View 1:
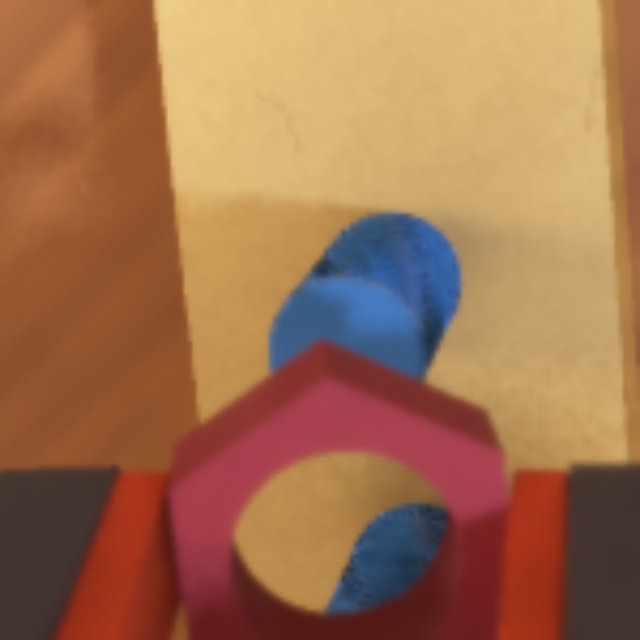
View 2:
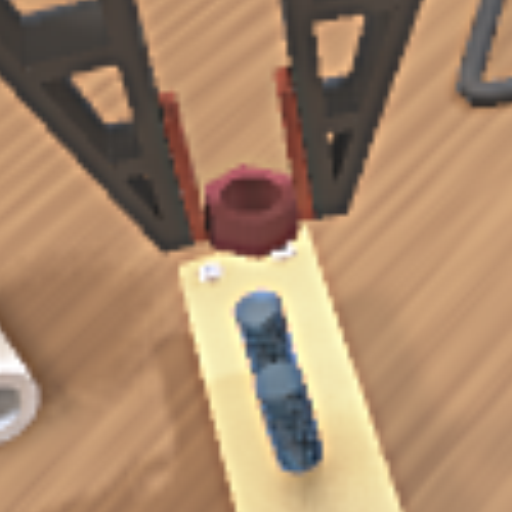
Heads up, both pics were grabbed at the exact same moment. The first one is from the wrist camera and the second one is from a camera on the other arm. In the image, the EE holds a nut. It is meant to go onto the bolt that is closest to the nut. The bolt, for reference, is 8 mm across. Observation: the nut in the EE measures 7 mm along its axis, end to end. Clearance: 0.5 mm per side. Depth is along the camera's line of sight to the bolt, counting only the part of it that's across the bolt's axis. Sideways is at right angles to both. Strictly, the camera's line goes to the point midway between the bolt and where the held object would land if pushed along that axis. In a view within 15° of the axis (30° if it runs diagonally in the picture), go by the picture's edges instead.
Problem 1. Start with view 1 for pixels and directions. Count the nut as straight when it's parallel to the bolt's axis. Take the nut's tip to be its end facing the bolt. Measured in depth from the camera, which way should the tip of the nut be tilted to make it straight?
Toward the camera
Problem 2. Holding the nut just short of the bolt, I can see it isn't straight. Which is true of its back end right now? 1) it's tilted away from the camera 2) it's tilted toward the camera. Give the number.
2
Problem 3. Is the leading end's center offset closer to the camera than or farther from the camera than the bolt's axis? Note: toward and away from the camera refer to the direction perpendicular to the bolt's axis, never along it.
farther
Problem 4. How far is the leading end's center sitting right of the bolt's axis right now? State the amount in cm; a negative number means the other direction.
0.3
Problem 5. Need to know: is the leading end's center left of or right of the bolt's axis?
right
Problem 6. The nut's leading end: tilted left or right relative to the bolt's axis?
left
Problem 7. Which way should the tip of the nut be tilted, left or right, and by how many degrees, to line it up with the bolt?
Right, 9.5 degrees
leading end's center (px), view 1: (339, 510)
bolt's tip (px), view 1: (345, 355)
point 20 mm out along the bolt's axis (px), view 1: (269, 477)
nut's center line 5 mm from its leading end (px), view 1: (344, 549)
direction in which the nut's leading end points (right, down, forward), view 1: [-0.15, -0.34, 0.93]
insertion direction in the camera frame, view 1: [0.04, -0.35, 0.94]
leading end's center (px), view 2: (251, 230)
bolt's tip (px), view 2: (257, 305)
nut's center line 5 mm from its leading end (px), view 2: (251, 203)
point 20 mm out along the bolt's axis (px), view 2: (230, 210)
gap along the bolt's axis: 1.7 cm
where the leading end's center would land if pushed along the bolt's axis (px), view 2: (273, 312)
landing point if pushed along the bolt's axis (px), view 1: (393, 401)
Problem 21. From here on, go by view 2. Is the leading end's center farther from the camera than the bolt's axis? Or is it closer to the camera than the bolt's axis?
closer
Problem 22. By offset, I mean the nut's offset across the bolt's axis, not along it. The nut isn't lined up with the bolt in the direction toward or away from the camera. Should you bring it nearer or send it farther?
Farther
